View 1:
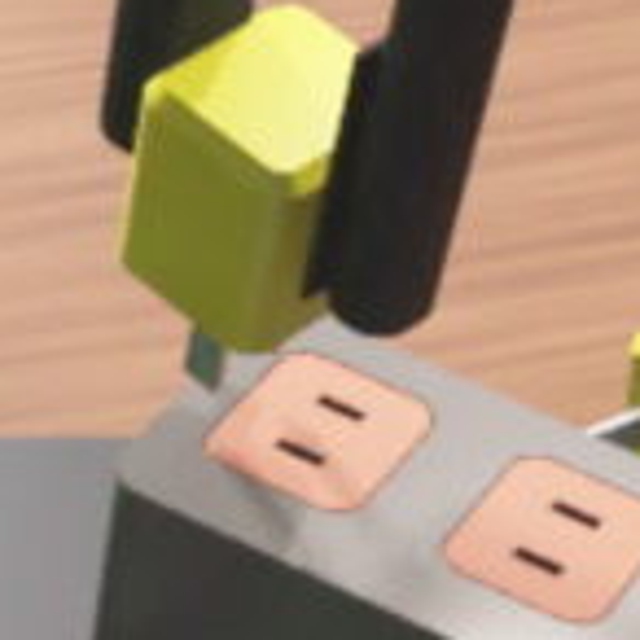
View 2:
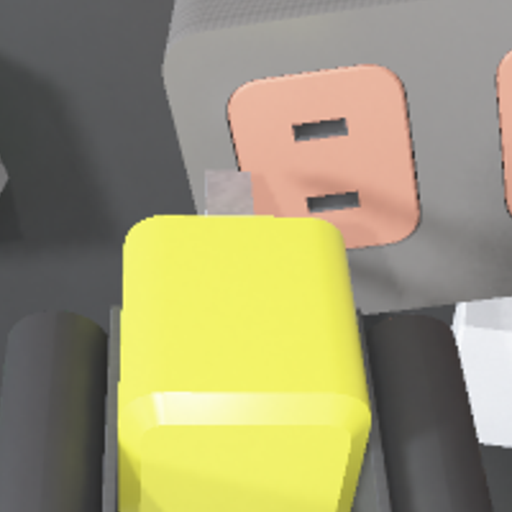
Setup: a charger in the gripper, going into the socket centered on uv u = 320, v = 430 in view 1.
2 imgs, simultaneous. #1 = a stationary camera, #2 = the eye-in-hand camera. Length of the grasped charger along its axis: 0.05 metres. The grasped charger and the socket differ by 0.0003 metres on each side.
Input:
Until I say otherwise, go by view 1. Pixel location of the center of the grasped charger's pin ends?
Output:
(232, 362)
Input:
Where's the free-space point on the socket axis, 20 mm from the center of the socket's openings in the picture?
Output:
(343, 315)
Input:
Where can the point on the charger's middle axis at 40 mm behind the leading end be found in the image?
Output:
(276, 145)
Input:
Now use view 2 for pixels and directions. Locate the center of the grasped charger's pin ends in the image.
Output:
(225, 207)
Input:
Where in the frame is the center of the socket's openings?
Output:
(326, 166)
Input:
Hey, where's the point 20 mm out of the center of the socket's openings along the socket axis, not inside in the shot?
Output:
(329, 252)
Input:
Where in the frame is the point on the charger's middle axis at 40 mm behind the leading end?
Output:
(237, 429)
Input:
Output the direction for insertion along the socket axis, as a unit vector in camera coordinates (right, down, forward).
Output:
[0.09, -0.58, 0.81]
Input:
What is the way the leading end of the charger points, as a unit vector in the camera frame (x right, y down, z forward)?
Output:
[0.00, -0.65, 0.76]
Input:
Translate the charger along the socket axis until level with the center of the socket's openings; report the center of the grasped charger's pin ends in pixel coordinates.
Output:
(227, 185)
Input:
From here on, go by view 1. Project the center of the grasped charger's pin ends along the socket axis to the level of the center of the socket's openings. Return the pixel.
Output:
(226, 392)
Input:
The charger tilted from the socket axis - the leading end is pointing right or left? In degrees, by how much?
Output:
Left, 1 degree
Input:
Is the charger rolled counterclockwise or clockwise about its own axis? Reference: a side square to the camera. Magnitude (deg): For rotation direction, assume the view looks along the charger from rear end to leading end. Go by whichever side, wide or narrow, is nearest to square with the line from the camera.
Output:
Clockwise, 36 degrees
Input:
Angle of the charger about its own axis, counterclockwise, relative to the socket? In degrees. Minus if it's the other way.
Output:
-14
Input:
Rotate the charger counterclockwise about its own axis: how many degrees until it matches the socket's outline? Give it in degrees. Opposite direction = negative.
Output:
14
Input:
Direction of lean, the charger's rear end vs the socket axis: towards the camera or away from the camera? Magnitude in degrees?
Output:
Towards, 7 degrees
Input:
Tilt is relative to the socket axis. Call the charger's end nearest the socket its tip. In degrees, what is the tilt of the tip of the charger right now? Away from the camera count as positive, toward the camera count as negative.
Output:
+7°
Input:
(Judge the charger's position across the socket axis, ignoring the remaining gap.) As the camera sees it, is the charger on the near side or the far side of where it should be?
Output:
the far side
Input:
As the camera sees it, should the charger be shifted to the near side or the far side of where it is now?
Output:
the near side
